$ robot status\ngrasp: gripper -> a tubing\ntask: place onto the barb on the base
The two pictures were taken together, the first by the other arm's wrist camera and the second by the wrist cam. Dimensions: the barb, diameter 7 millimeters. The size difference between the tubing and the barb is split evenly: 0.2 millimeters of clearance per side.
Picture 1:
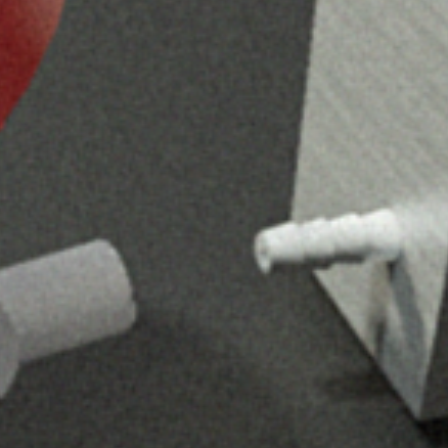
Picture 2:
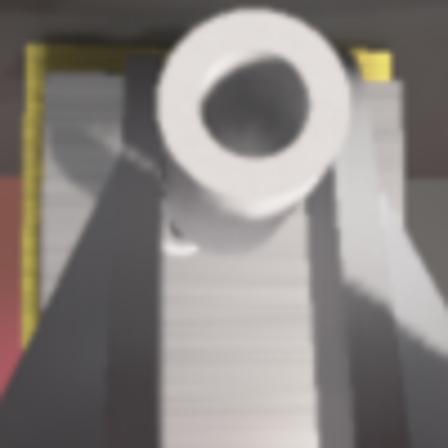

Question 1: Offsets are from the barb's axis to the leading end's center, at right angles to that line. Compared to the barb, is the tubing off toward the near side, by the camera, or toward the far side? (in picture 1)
Toward the far side, 3.6 mm.
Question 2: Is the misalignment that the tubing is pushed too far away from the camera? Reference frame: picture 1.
Yes
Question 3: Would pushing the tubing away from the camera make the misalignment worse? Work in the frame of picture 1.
Yes
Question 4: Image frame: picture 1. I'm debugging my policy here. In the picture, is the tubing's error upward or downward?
Downward
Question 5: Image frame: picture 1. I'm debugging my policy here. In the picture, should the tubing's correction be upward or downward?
Upward
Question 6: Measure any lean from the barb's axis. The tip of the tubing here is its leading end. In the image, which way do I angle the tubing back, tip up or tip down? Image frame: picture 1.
Tip down
